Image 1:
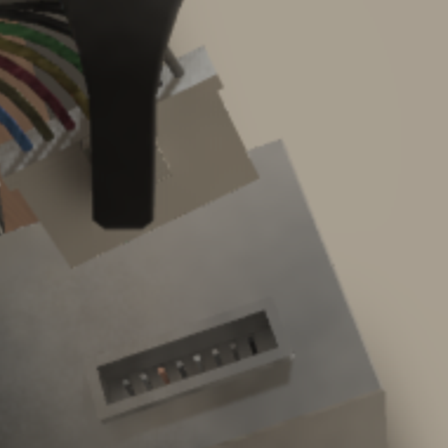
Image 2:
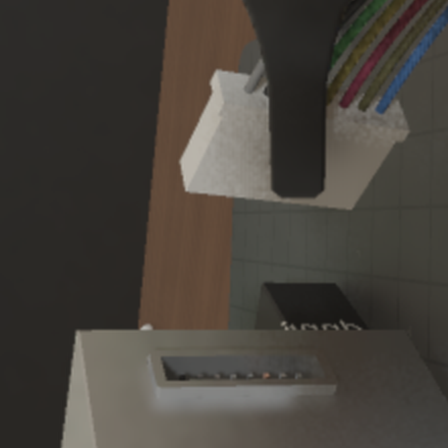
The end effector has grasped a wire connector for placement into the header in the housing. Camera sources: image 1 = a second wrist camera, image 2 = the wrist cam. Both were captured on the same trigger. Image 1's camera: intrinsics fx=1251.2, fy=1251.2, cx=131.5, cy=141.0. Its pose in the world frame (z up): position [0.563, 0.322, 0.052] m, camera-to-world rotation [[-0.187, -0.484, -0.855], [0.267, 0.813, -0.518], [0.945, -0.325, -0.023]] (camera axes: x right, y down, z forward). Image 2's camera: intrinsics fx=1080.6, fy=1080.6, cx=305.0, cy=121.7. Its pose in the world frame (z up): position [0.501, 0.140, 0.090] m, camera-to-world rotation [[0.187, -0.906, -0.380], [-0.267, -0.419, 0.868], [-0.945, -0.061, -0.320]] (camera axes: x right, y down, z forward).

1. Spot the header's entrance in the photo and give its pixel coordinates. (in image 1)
(186, 357)
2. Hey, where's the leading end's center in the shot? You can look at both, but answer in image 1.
(160, 211)
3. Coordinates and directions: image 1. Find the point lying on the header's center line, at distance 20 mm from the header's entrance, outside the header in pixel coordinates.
(160, 299)
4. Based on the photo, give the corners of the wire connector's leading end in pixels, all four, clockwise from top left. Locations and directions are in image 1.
(64, 241), (247, 153), (260, 180), (72, 270)
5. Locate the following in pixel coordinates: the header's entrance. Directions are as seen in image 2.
(243, 367)
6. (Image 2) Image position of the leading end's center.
(266, 187)
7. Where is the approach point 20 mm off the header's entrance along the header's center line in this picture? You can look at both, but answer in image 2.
(268, 247)
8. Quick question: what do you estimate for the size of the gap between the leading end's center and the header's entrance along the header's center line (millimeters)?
31.8
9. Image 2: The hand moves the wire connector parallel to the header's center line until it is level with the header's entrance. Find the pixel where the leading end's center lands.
(227, 389)
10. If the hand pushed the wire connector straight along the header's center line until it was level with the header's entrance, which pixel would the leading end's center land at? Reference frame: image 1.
(200, 315)
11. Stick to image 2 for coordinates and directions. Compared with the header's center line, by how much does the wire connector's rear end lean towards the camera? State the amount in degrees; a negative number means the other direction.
17.0
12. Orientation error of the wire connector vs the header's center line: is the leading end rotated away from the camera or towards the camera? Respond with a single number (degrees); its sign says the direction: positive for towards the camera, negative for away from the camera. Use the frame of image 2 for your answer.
-17.0
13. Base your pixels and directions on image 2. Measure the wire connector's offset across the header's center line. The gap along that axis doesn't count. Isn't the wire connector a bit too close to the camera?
Yes
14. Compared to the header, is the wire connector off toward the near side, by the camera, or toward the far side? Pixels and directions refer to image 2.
Toward the near side, 5.8 mm.
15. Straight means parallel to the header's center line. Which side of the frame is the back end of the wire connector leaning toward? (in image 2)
Right
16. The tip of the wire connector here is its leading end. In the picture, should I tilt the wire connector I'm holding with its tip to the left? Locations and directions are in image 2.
No
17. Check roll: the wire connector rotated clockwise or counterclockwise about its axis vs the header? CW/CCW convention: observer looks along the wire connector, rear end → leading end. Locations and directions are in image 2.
Counterclockwise
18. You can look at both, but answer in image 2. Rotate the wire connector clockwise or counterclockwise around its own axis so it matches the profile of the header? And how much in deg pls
3.0 degrees clockwise
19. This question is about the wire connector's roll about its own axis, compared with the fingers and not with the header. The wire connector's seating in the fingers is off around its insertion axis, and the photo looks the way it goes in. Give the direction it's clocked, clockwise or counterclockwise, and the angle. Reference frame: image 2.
counterclockwise, 13.2°
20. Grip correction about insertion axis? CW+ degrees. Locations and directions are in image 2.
+13.2°
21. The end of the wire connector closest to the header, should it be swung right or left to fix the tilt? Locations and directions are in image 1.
It should be swung left.
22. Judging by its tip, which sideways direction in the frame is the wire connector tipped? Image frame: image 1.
Right
